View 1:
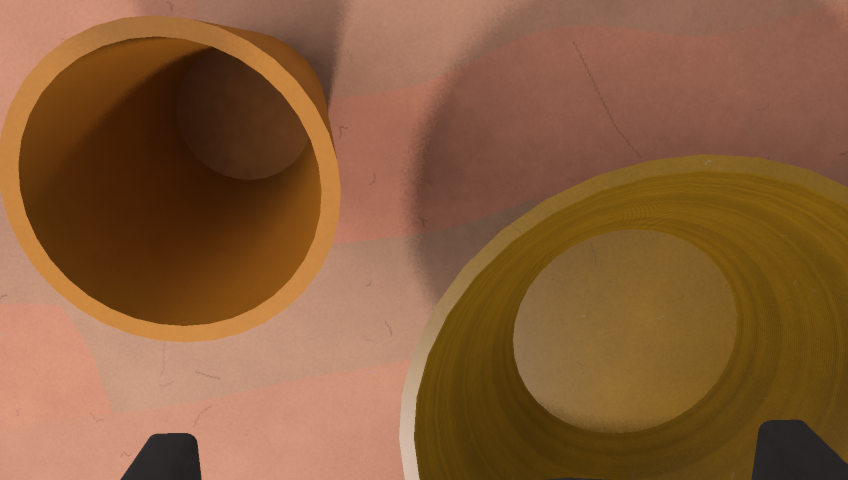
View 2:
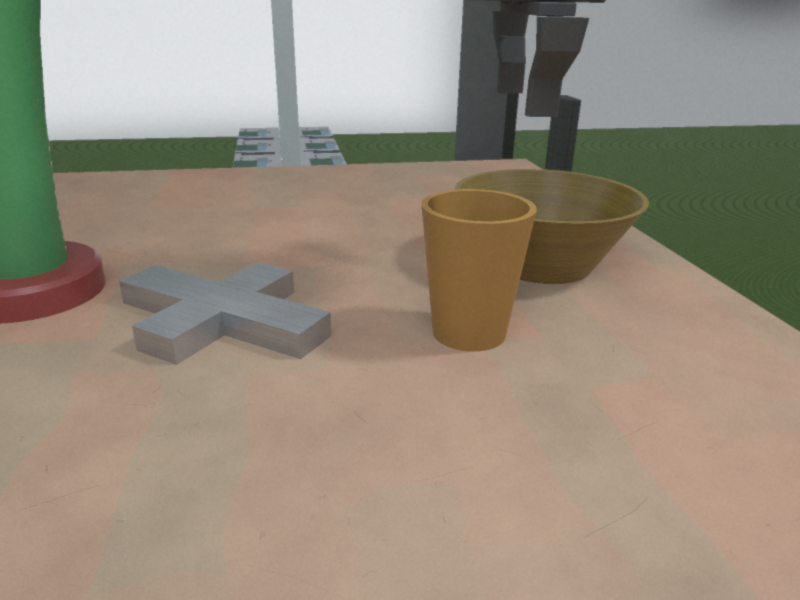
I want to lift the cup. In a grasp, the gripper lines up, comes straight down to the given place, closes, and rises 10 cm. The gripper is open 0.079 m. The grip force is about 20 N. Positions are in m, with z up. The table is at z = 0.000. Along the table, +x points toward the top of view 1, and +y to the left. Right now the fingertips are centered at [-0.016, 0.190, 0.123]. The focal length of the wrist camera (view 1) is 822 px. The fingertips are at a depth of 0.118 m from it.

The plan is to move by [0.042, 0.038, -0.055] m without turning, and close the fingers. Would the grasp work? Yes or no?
No

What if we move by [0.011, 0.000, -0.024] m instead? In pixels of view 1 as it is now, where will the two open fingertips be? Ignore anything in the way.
[228, 339] and [704, 330]
